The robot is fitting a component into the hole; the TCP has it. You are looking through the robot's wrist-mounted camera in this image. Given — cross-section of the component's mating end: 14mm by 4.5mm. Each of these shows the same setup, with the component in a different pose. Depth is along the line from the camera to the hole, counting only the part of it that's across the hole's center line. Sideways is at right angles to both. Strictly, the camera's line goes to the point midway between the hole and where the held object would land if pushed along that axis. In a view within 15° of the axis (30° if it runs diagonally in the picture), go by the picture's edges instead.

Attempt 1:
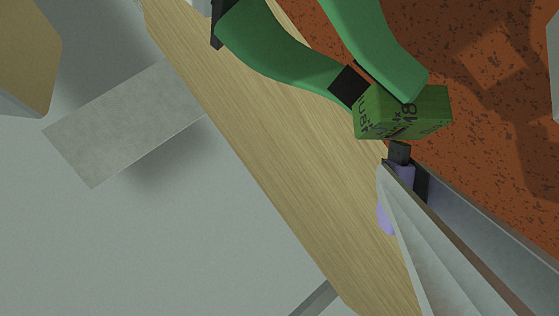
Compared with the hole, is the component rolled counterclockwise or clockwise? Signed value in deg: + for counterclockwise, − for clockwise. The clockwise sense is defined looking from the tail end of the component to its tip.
2
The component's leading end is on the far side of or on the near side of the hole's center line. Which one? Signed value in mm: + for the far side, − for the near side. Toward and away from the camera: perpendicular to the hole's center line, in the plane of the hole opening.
4.5

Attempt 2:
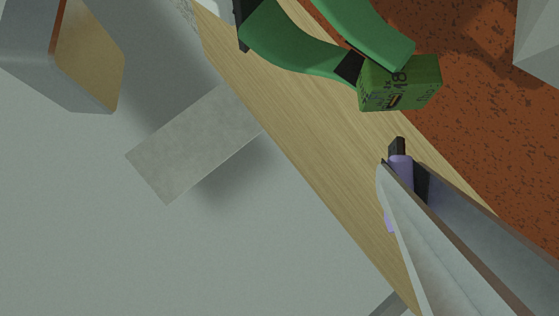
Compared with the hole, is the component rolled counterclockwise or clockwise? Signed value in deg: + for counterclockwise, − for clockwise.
0
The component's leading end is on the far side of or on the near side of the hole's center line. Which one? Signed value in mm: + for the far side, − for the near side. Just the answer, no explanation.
-0.7

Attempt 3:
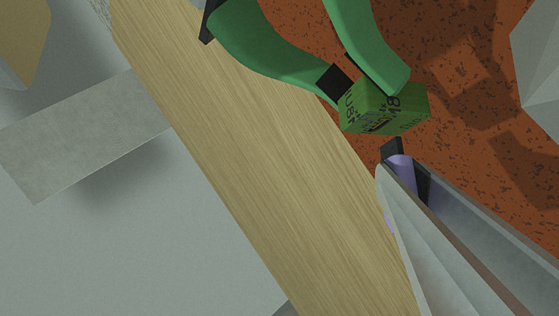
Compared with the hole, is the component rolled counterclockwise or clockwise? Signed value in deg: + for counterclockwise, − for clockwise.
2
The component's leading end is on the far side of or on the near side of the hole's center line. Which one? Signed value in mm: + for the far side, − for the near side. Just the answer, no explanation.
5.0

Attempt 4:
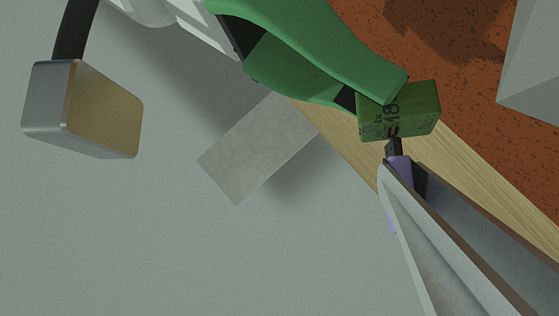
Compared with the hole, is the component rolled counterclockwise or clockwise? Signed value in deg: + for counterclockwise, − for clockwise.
-12
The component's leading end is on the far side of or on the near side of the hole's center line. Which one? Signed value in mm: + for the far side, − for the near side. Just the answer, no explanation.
4.9

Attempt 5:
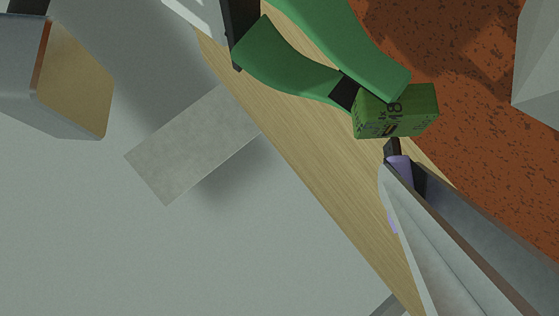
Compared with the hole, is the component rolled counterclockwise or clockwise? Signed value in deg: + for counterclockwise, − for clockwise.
0
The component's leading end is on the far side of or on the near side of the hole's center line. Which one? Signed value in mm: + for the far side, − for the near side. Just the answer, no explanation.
0.0

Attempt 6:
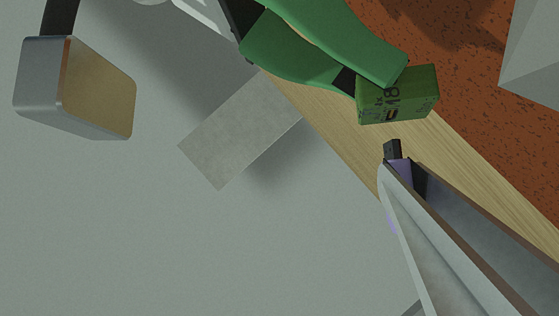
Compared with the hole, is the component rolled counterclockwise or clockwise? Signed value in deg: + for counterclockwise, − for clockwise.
-9

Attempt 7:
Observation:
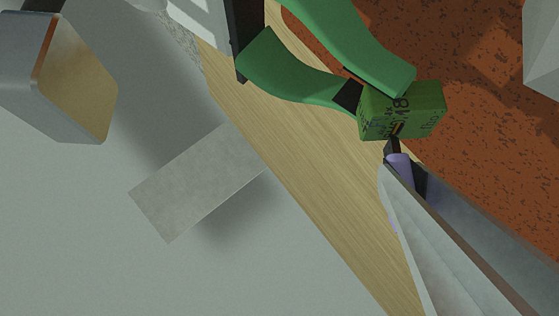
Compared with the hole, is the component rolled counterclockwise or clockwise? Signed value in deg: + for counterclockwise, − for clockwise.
0
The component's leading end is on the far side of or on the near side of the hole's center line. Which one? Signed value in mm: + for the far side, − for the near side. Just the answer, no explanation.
6.0

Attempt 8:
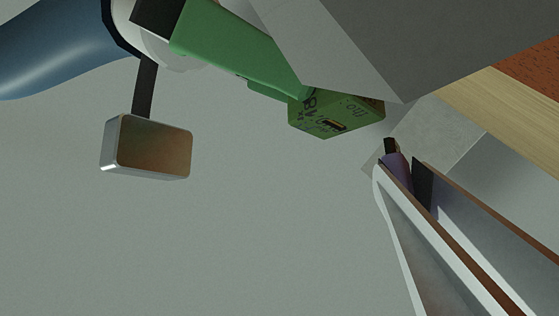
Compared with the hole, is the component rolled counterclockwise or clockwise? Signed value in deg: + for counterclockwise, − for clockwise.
-12
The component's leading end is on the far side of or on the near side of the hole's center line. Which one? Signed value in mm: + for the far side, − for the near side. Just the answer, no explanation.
25.2
